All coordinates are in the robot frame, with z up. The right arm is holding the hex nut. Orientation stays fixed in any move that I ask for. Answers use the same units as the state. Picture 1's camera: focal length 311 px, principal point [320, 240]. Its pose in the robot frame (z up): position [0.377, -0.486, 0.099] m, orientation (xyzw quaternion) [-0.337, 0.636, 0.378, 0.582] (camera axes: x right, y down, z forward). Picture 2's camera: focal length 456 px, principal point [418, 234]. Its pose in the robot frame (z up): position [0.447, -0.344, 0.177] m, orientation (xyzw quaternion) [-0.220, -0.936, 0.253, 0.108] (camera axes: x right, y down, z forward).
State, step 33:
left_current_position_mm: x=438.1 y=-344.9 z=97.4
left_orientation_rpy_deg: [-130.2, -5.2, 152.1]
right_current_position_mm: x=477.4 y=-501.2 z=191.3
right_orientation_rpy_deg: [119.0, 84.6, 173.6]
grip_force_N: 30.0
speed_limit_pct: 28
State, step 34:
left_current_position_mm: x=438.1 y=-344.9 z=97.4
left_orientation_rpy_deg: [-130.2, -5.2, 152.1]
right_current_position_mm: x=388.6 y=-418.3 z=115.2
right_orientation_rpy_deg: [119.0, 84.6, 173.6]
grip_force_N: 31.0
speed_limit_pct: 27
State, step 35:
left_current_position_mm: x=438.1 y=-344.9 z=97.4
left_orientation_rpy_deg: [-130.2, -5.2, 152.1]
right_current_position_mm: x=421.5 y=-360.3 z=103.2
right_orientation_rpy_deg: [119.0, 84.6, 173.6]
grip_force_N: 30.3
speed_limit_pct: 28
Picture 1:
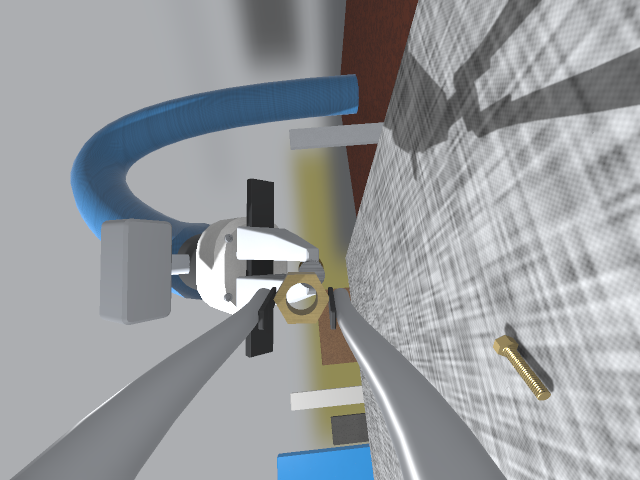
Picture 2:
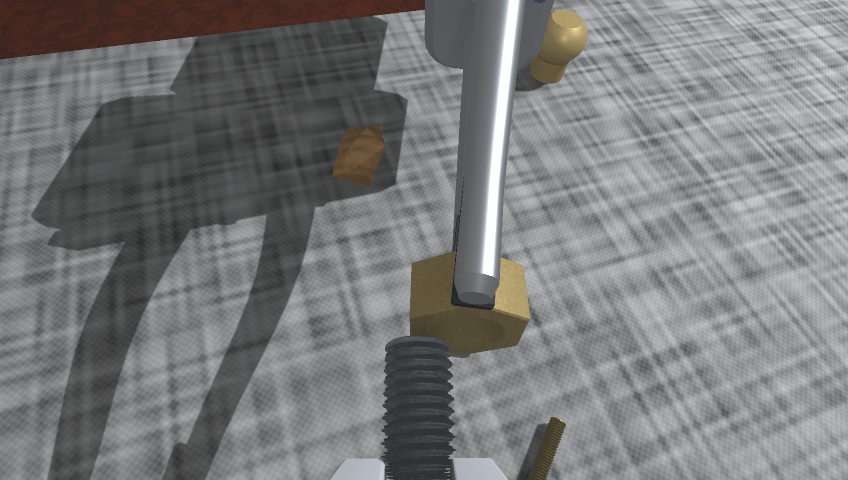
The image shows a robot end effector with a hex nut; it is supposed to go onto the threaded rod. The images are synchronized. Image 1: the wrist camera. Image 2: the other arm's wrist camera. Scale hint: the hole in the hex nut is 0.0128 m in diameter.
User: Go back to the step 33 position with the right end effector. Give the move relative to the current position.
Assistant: x=55.9 y=-140.9 z=88.1
